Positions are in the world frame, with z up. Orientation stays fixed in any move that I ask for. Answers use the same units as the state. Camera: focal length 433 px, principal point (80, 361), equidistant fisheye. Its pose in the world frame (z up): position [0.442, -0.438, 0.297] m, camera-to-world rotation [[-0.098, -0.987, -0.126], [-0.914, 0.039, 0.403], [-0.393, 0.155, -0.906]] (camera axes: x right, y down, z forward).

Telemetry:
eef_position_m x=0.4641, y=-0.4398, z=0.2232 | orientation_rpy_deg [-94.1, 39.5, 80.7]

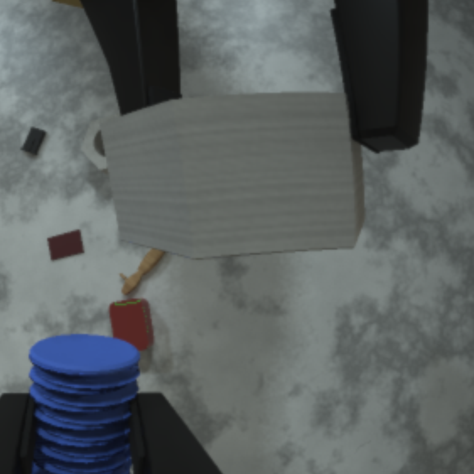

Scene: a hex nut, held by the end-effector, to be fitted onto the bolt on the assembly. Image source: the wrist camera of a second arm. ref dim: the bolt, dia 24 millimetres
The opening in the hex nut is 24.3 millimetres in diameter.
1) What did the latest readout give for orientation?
[-94.1, 39.5, 80.7]
